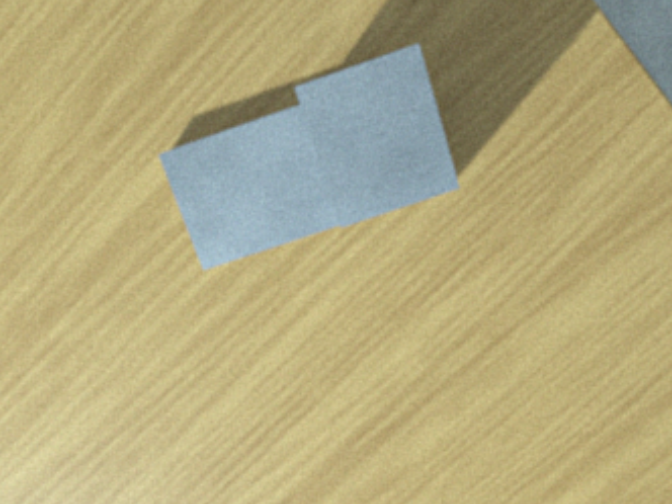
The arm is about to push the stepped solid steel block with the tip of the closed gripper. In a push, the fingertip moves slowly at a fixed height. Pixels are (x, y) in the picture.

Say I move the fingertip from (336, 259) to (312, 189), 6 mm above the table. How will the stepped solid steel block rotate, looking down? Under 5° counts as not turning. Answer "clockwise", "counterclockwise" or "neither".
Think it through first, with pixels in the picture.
In the picture, it goes mostly up.
The center of mass is at (347, 155).
The push's line passes left of the center of mass.
Pushing up, left of the center of mass, turns it clockwise.
Answer: clockwise
